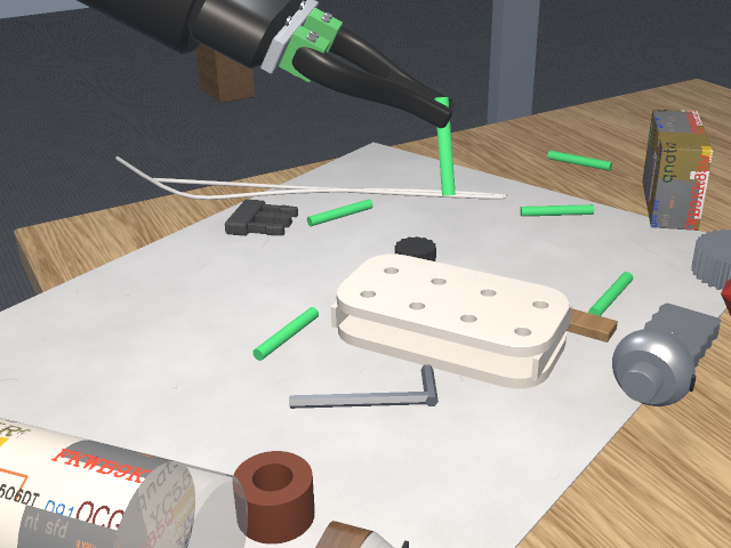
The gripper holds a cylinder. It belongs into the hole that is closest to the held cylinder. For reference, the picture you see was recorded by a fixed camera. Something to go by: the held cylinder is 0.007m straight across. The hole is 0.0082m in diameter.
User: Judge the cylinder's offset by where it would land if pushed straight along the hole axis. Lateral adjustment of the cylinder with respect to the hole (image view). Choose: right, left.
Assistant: Left
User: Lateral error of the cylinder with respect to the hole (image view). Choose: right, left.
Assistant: Right
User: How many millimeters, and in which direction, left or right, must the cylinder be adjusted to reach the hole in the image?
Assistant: 4.1 mm, left
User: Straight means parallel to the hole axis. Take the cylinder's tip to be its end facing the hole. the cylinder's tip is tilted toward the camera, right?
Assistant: yes
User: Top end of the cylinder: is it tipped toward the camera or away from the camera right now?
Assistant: away
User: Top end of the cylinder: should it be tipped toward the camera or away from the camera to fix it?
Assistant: toward
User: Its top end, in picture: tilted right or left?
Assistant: left
